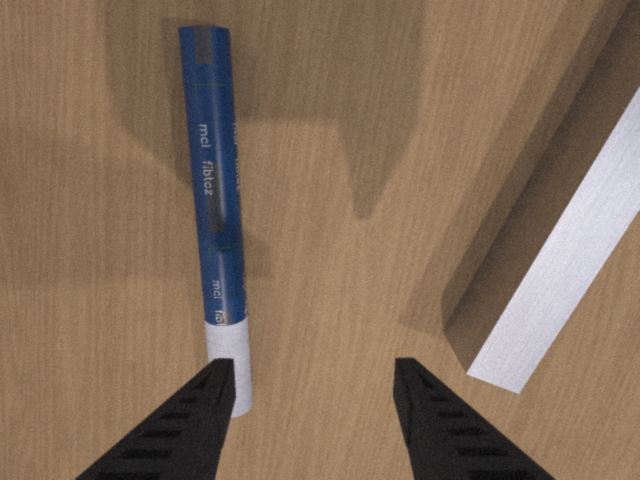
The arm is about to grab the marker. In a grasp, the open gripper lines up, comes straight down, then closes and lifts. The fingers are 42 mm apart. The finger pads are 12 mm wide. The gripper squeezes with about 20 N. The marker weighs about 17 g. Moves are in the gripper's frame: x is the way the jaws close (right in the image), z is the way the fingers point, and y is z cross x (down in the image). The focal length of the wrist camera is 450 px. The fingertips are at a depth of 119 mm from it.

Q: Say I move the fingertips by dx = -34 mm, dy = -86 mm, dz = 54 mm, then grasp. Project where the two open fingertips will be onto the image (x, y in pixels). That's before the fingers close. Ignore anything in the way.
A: [142, 46] and [273, 47]

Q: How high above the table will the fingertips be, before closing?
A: 7 mm

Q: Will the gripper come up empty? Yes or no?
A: No

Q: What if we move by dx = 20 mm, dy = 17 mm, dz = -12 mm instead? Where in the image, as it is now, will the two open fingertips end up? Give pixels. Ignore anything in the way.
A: [311, 464] and [478, 463]
